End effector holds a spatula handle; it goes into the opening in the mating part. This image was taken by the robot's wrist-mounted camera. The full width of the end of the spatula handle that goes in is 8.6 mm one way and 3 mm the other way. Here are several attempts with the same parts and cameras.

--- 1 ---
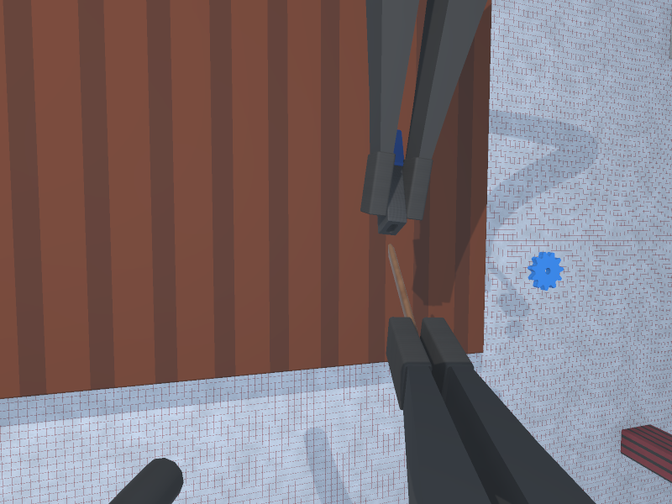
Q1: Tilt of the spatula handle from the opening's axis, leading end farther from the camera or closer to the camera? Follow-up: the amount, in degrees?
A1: 16 deg farther
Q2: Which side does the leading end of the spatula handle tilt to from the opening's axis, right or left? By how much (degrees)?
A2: 9 deg left
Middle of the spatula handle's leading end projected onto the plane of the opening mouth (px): (388, 232)
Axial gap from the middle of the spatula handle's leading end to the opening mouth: 9.1 mm

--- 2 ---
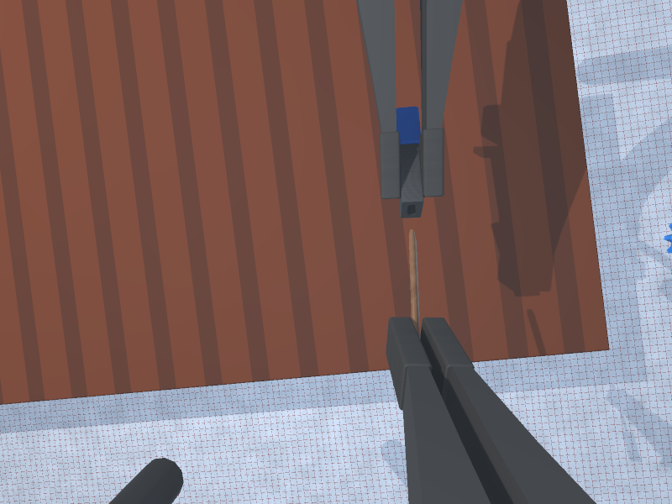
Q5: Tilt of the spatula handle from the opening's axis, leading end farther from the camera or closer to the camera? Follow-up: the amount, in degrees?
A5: 1 deg farther
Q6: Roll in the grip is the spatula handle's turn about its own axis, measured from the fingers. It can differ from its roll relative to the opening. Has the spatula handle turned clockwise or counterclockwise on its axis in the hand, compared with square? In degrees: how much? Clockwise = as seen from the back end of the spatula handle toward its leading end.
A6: 21 deg counterclockwise
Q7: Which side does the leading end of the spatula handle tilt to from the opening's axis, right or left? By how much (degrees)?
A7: 2 deg right
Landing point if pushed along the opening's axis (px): (411, 213)
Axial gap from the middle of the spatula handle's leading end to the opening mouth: 10.6 mm

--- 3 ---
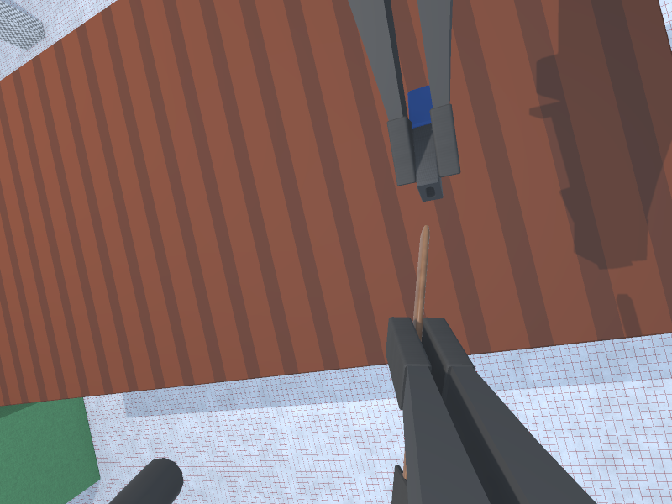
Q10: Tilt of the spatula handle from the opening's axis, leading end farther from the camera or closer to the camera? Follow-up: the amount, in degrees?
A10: 2 deg closer
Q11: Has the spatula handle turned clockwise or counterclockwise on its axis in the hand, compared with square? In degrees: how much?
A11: 0 deg
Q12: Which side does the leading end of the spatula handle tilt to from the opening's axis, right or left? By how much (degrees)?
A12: 8 deg right
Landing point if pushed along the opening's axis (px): (423, 193)
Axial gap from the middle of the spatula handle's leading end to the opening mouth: 18.8 mm
